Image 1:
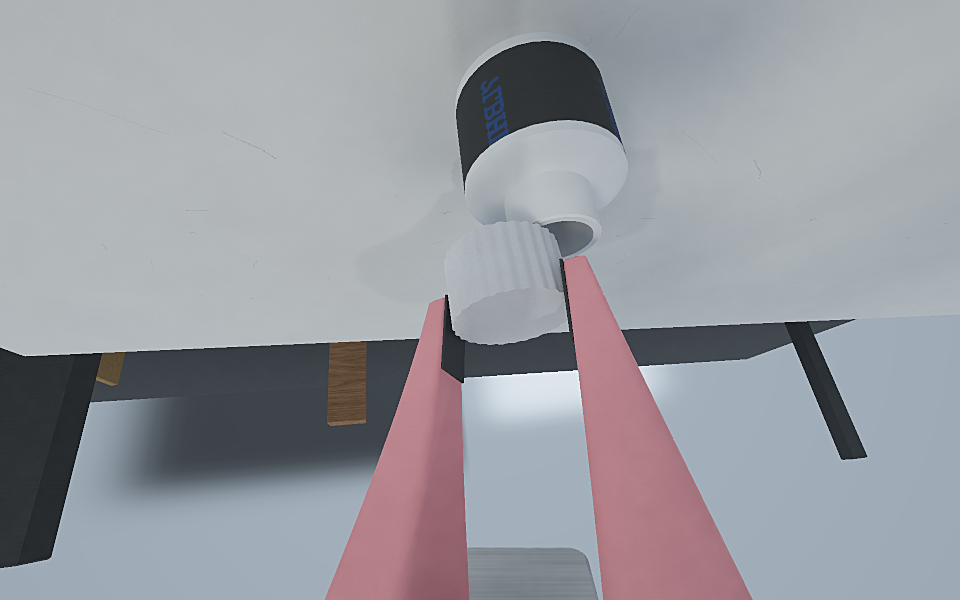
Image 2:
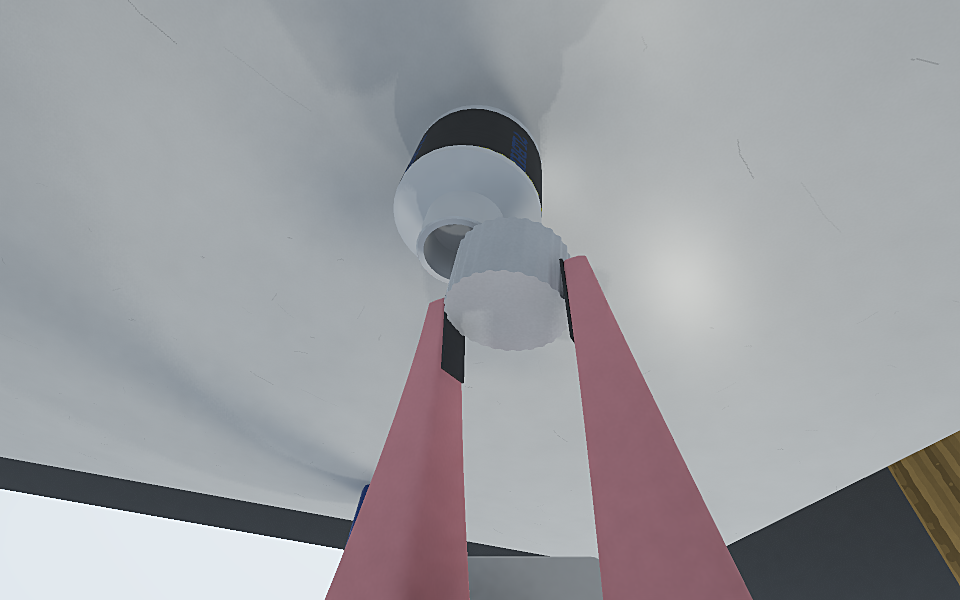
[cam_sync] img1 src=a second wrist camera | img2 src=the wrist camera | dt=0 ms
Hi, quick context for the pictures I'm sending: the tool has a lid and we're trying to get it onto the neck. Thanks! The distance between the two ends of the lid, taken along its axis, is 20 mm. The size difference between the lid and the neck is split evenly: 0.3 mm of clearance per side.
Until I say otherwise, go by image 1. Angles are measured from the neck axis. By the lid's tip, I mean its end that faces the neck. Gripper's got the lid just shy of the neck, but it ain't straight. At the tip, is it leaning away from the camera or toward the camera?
Away
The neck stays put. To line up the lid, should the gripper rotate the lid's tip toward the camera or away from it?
Rotate the tip 5° toward the camera.
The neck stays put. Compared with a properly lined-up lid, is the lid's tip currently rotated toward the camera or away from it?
The tip is rotated 5° away from the camera.
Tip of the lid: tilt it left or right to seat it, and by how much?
Right by 3°
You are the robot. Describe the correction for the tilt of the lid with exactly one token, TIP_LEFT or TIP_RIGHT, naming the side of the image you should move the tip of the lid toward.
TIP_RIGHT
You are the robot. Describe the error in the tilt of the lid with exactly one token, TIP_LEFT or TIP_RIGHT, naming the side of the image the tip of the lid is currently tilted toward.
TIP_LEFT
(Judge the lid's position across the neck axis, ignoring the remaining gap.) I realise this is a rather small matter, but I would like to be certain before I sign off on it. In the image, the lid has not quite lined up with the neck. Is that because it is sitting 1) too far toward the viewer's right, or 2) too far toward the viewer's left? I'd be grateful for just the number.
2
